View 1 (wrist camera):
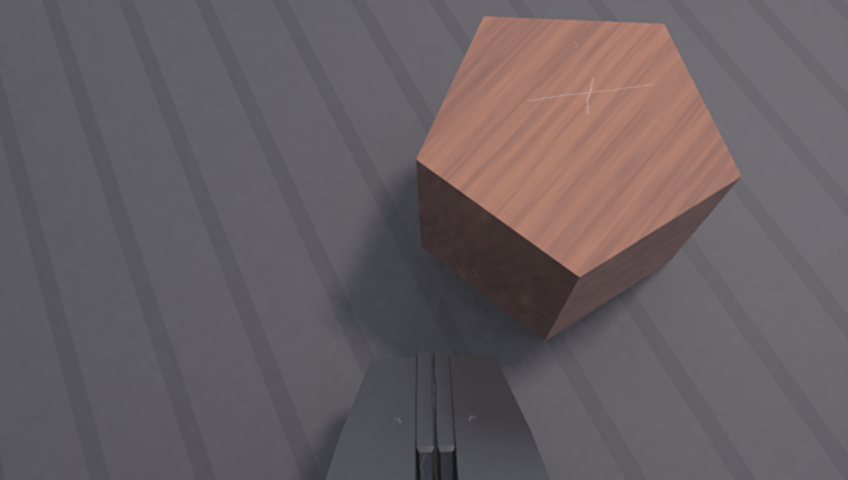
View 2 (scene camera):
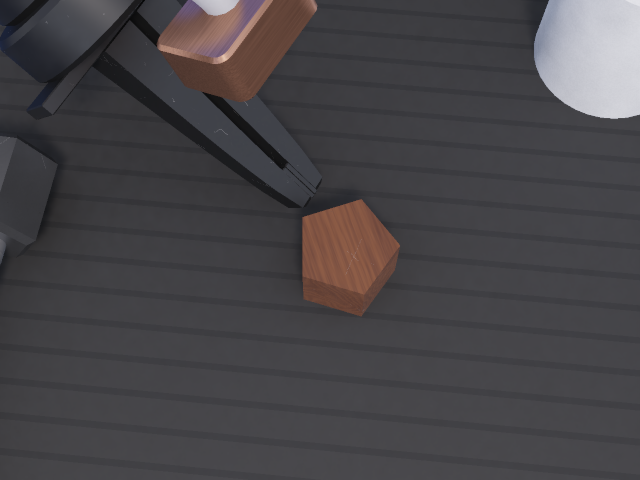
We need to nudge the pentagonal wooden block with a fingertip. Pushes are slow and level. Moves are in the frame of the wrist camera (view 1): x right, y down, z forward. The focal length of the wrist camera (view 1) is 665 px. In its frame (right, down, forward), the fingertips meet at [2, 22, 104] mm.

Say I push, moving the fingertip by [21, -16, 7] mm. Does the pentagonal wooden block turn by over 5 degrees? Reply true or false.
true

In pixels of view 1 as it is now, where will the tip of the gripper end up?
[557, 277]
